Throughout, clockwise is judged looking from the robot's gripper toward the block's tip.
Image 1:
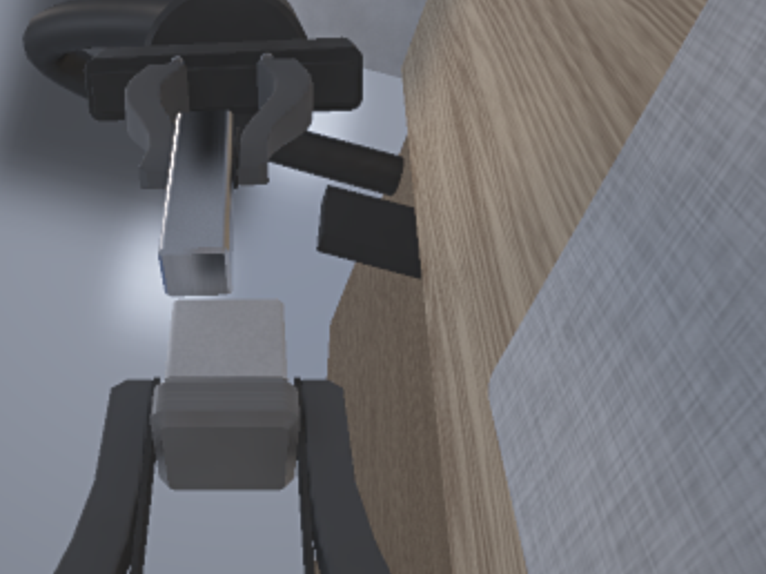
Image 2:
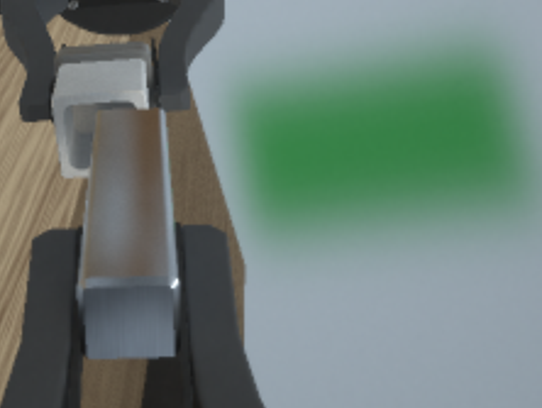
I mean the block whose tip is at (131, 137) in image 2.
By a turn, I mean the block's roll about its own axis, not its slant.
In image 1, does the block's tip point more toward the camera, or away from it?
toward
